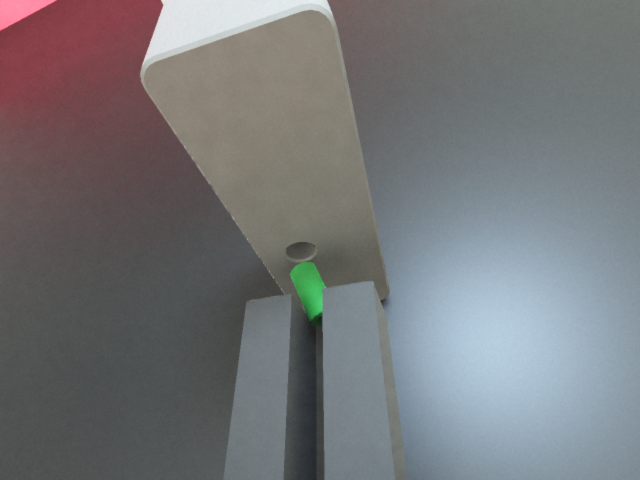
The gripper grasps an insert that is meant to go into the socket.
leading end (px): (302, 270)
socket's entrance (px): (300, 252)
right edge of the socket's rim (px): (315, 250)
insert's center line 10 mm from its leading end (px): (316, 300)
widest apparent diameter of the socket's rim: 29 px
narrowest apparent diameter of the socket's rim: 17 px
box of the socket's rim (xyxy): [286, 243, 315, 261]
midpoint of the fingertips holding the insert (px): (318, 306)
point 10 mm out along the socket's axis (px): (304, 283)
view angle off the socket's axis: 53°
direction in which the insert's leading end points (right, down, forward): [-0.37, -0.71, 0.60]
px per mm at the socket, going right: 3.7
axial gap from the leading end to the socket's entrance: 3.7 mm
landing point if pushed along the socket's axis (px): (301, 259)
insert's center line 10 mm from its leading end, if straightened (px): (306, 303)
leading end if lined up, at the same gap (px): (302, 263)
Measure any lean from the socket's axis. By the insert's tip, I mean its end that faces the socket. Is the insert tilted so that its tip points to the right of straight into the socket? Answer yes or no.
no
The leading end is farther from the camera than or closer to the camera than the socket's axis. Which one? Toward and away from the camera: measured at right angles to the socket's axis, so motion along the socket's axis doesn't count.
farther
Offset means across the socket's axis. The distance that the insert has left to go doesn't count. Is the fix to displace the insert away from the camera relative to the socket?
No
